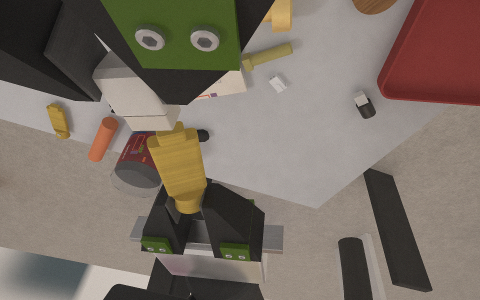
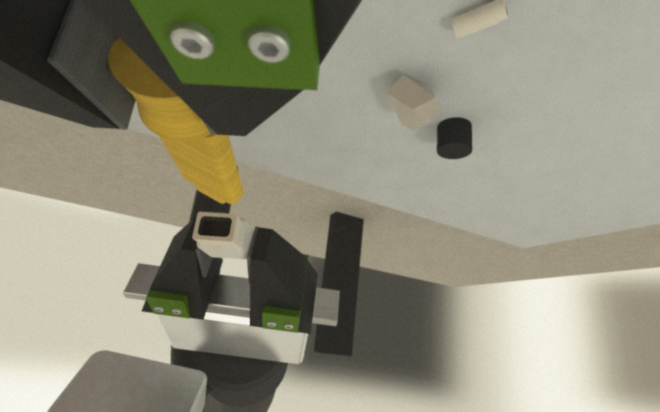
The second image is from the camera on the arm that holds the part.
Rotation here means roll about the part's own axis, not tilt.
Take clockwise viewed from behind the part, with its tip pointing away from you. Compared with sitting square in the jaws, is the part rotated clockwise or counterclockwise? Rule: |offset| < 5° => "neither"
clockwise
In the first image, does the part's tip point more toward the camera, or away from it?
toward
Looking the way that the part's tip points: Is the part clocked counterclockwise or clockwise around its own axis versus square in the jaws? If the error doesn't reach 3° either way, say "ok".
clockwise
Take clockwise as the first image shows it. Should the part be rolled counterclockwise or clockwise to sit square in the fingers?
clockwise
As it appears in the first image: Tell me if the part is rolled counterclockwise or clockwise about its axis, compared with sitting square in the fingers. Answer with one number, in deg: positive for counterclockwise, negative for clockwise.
24
